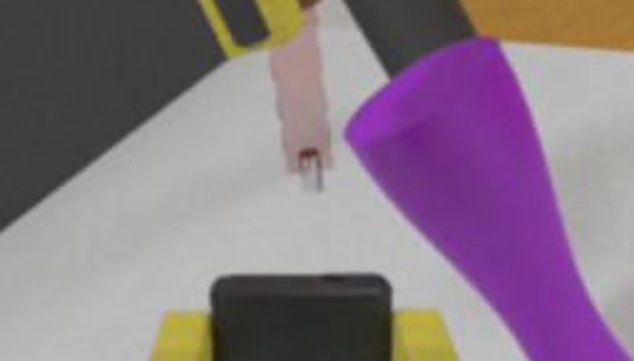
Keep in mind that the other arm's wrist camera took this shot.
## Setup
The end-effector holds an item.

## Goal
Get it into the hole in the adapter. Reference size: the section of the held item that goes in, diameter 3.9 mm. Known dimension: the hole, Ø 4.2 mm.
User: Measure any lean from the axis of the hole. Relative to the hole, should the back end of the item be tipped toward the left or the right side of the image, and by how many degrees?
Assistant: Toward the right side, 6.3 degrees

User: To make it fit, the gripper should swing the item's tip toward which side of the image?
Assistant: Left

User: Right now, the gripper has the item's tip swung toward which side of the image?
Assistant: Right

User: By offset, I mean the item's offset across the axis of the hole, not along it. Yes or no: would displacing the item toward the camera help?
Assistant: Yes

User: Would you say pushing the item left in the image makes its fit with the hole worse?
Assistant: Yes

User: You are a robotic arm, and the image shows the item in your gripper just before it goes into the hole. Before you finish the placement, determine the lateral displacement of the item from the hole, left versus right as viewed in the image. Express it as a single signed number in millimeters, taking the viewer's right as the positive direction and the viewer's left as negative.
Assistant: -3.5 mm

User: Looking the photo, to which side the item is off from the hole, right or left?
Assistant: Left

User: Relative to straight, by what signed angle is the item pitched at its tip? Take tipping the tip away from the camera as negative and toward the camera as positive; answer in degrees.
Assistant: -26.6°
